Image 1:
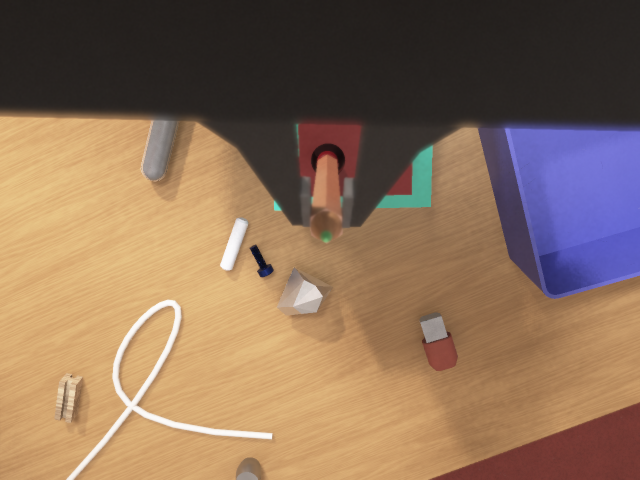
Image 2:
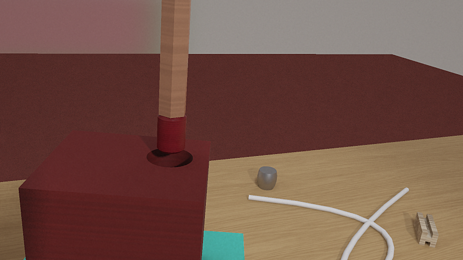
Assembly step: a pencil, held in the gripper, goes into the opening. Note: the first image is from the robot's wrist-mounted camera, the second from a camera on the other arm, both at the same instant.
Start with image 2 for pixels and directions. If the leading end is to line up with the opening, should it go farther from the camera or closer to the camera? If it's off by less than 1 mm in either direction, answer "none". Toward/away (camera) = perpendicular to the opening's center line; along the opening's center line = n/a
none
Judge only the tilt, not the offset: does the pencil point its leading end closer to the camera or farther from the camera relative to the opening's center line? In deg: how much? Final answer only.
0.1° closer
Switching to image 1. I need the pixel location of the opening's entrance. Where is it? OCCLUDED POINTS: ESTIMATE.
(328,160)
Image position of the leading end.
(327,161)
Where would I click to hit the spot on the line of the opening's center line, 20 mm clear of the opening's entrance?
(327,167)
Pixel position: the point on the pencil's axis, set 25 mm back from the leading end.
(327,170)
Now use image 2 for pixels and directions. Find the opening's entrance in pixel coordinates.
(169,157)
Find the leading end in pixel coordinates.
(170,149)
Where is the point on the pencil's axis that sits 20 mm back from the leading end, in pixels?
(173,89)
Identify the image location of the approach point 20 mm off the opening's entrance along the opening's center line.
(172,97)
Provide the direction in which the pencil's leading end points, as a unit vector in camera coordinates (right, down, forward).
[-0.08, 0.93, 0.36]
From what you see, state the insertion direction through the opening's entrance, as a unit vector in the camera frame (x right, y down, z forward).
[-0.09, 0.93, 0.36]
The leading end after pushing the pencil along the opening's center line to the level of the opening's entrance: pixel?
(170,157)
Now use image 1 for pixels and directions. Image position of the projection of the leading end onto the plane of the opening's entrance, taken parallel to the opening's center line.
(327,160)
